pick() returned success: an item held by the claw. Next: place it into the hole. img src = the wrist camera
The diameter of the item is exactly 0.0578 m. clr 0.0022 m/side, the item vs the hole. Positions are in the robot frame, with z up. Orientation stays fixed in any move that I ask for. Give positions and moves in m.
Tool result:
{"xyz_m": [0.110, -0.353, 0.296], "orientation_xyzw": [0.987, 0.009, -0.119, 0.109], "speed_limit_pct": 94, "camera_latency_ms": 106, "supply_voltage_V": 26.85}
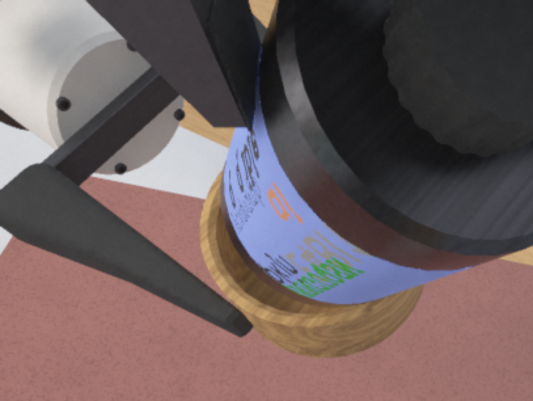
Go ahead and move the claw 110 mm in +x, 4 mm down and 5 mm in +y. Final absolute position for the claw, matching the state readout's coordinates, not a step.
[0.220, -0.348, 0.292]
